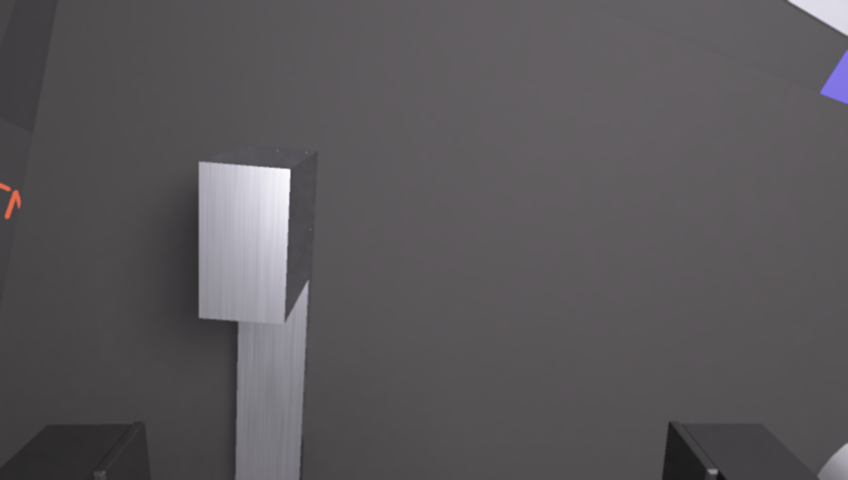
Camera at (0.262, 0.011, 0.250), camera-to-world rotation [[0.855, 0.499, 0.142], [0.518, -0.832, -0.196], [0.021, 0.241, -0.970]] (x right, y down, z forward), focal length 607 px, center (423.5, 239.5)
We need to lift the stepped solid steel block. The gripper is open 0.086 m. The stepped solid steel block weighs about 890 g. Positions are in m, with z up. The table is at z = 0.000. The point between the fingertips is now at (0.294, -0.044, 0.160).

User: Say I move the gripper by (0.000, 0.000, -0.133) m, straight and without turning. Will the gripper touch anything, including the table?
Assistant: Yes.

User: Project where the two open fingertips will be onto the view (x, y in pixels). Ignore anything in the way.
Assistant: (297, 259) and (522, 260)
